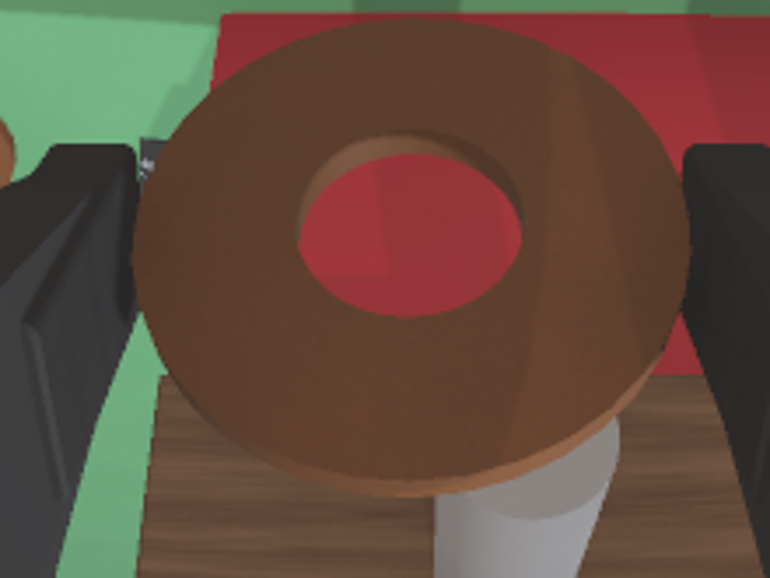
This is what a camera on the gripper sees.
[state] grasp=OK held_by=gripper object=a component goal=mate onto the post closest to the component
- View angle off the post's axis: 26°
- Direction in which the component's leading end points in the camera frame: [0.03, 0.60, 0.80]
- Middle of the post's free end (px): (529, 435)
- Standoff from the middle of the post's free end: 29.4 mm
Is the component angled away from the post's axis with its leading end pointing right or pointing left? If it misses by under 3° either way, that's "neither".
neither
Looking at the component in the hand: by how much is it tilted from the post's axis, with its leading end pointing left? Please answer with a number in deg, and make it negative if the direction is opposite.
-1
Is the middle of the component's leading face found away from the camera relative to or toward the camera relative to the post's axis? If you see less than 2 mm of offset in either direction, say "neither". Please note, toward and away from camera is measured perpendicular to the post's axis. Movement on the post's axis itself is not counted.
Away
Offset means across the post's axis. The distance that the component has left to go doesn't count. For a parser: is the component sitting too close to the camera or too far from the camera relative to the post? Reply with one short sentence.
It is too far from the camera.
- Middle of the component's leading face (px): (410, 241)
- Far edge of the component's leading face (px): (433, 43)
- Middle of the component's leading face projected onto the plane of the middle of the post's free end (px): (412, 378)
